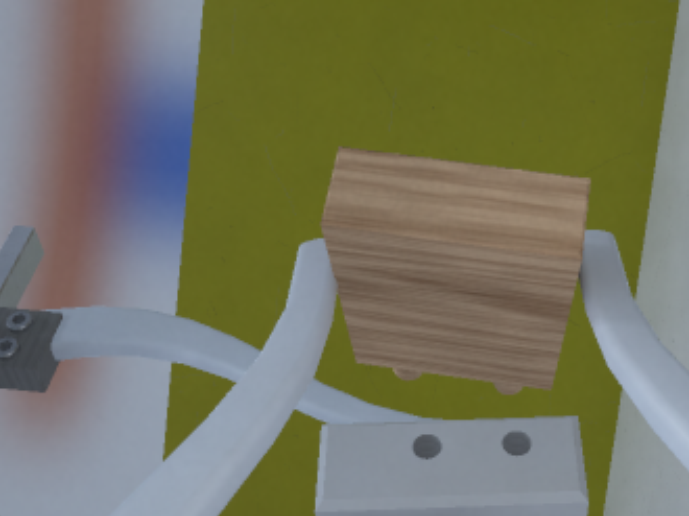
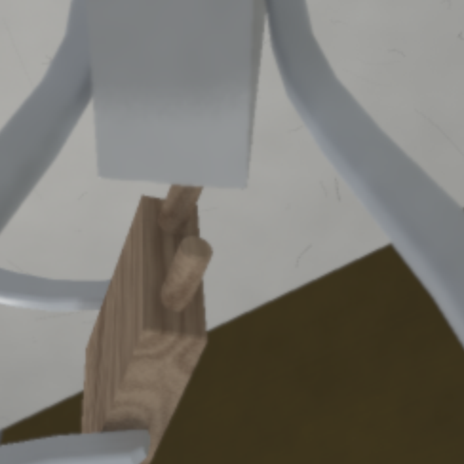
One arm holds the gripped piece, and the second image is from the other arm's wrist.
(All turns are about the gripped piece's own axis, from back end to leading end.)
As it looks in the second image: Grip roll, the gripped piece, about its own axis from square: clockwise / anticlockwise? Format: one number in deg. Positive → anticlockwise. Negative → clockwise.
10

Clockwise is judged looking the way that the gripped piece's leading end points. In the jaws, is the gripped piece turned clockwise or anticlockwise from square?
Clockwise

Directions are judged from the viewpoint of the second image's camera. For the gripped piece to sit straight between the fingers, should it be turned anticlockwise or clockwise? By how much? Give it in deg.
Clockwise, 10°

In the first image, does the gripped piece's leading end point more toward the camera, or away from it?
Away
